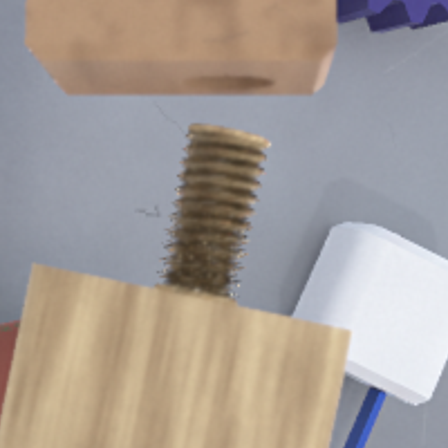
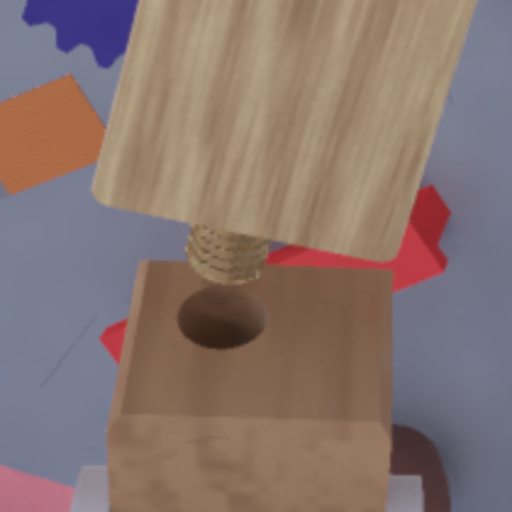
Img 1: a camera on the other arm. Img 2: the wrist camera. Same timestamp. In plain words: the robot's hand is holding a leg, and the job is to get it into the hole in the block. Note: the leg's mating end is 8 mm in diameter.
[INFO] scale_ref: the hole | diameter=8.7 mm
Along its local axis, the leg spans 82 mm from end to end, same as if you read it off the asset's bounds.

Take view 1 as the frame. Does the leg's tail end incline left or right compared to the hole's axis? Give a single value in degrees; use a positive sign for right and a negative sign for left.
-12

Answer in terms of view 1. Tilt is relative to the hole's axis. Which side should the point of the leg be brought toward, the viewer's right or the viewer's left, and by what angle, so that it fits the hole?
The viewer's left, 12°

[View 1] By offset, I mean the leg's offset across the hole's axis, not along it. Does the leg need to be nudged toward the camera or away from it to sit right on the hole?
Toward it

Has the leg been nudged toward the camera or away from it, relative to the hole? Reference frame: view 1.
Away from it

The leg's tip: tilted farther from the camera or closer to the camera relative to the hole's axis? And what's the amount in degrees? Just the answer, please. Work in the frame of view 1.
0°
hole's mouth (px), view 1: [227, 82]
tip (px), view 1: [229, 132]
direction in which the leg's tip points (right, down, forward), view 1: [0.20, -0.96, 0.21]
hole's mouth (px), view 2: [222, 316]
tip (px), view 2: [224, 257]
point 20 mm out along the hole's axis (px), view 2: [223, 153]
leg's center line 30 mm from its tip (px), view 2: [294, 9]
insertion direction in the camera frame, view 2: [-0.08, 0.85, 0.51]
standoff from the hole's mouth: 4.1 mm
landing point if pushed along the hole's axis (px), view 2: [224, 288]
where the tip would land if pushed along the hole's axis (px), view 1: [229, 89]
